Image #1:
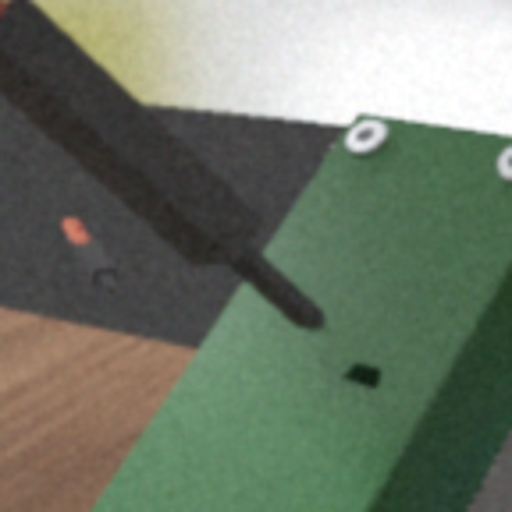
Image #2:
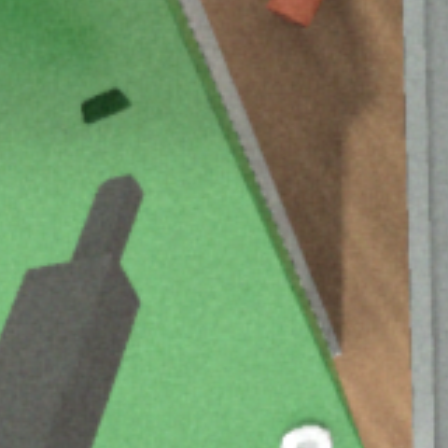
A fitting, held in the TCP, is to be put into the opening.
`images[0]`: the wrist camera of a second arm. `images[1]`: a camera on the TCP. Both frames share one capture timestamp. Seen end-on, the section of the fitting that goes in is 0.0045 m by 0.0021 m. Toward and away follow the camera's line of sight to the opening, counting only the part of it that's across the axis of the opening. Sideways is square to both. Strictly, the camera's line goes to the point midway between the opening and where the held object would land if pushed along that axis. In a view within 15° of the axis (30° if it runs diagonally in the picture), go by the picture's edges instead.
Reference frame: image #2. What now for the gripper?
Tilt the fitting's tail end 21° right and 5° toward the camera, pivoting on its tip. Shift the fitting 1.4 mm toward the camera. Then slide it straight in.

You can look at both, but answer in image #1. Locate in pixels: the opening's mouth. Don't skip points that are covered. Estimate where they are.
(363, 374)

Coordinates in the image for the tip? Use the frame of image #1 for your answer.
(317, 324)

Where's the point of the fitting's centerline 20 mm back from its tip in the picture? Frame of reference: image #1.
(193, 211)

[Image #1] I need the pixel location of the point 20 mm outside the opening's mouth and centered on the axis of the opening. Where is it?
(297, 275)

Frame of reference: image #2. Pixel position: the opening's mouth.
(103, 105)

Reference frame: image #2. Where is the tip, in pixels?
(122, 181)

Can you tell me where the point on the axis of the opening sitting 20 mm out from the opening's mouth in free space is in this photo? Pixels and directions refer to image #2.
(127, 212)

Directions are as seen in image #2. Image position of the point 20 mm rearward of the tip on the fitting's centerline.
(67, 328)

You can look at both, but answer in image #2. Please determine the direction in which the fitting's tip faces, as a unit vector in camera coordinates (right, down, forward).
[0.30, -0.67, 0.68]

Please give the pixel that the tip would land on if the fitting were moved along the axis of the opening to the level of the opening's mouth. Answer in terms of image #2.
(107, 117)

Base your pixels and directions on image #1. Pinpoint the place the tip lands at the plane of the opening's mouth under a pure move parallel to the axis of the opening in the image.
(357, 383)
